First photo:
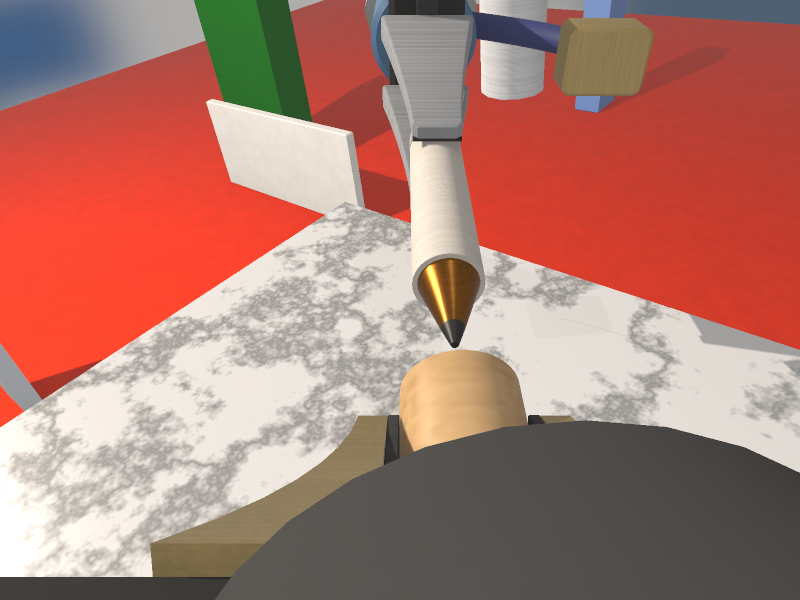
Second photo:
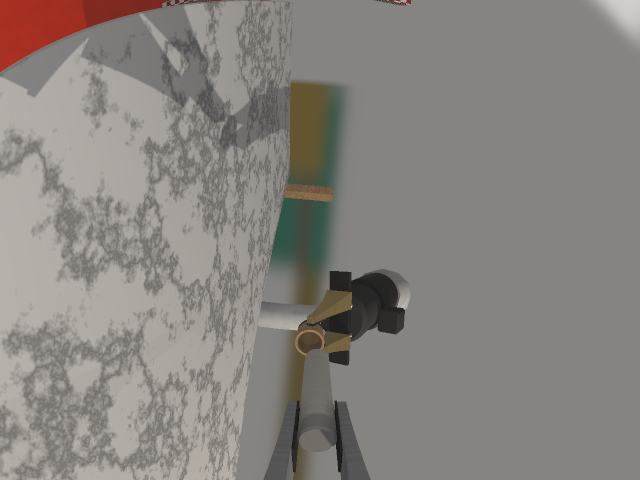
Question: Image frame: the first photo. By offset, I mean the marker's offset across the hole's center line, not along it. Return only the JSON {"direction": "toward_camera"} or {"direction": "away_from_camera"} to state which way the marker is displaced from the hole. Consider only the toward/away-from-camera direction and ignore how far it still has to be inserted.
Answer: {"direction": "toward_camera"}
